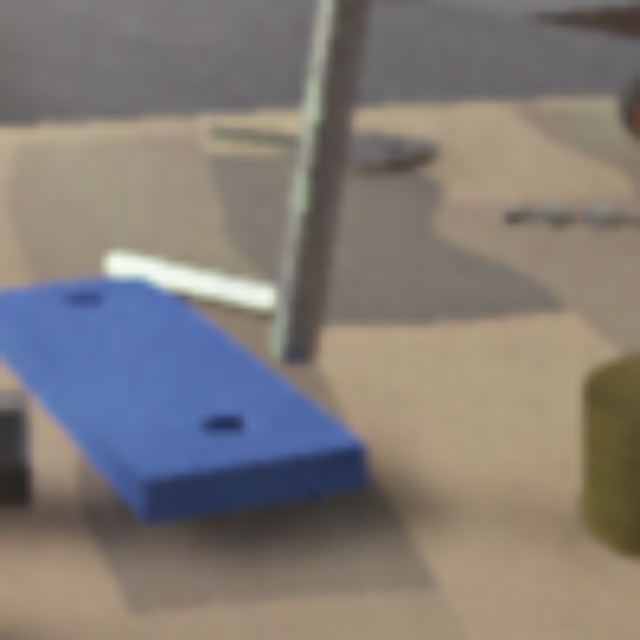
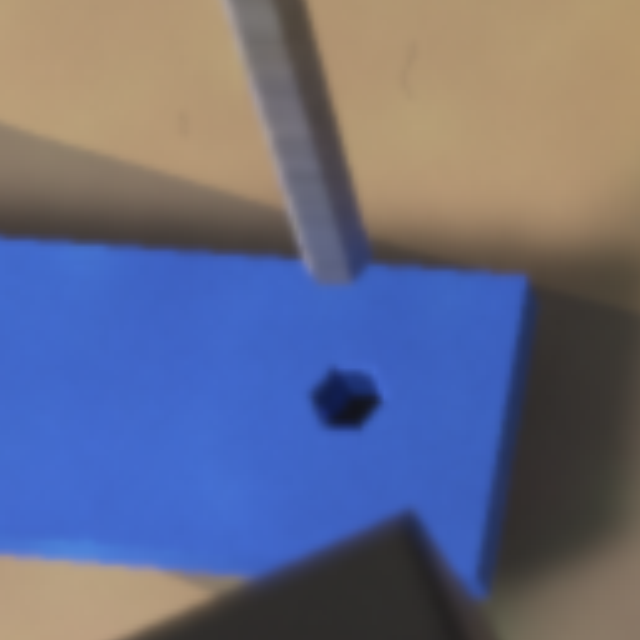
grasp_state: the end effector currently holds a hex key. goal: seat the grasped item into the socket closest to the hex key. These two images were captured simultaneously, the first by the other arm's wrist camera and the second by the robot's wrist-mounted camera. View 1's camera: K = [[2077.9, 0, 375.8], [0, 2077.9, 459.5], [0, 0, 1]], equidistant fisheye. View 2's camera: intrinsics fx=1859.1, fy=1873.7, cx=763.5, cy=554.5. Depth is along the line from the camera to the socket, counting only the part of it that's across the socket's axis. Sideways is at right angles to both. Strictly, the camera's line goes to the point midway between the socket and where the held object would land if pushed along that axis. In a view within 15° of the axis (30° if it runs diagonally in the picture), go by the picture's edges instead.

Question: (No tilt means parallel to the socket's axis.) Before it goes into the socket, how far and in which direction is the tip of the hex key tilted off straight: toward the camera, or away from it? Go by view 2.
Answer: 3.2° toward the camera
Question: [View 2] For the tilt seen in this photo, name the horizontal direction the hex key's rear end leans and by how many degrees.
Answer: Right, 8.6°
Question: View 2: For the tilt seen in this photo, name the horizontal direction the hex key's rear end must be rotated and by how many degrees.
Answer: Left, 8.6°
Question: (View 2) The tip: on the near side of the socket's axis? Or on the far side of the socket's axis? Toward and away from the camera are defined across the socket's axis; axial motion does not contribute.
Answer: Far side
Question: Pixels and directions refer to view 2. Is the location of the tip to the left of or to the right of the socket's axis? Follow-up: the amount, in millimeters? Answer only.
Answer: Right, 5 mm
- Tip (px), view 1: (293, 358)
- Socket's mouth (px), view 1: (226, 424)
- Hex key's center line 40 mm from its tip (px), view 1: (338, 48)
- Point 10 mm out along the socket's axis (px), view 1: (223, 348)
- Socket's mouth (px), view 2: (347, 397)
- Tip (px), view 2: (338, 261)
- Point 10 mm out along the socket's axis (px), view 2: (314, 346)
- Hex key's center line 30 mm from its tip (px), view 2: (267, 12)
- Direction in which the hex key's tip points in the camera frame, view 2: [-0.03, 0.45, 0.89]
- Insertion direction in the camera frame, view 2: [0.06, 0.34, 0.94]
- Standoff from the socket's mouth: 7 mm
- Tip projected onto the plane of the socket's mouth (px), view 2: (361, 300)
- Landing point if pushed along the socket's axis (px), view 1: (294, 412)
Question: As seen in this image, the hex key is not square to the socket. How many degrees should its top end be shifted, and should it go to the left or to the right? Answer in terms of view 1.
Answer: 9.0 degrees, to the left
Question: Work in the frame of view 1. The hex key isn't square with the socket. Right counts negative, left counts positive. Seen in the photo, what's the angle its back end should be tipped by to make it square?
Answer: 9.0°
